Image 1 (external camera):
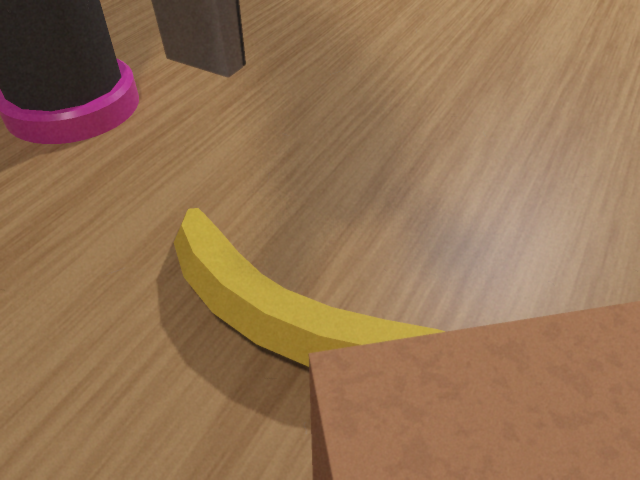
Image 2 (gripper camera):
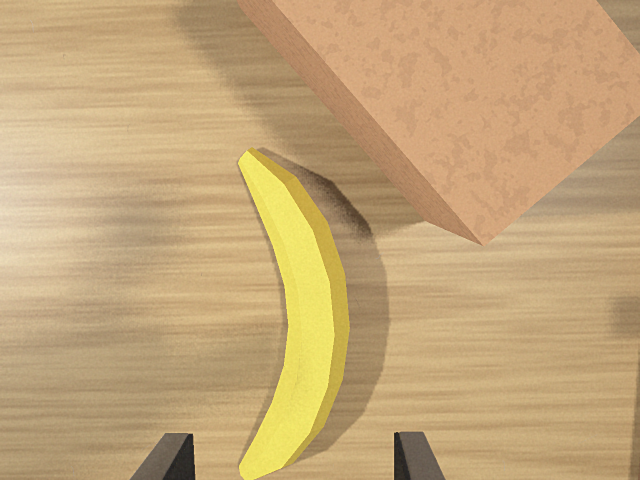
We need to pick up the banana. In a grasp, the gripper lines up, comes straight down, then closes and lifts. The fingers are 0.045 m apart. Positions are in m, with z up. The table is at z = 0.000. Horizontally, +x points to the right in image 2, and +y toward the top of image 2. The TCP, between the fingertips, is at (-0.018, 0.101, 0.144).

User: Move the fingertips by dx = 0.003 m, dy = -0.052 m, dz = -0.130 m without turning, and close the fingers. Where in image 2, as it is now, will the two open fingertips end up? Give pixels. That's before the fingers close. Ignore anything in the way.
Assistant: (275, 418) and (366, 417)

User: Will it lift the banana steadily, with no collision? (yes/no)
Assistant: no
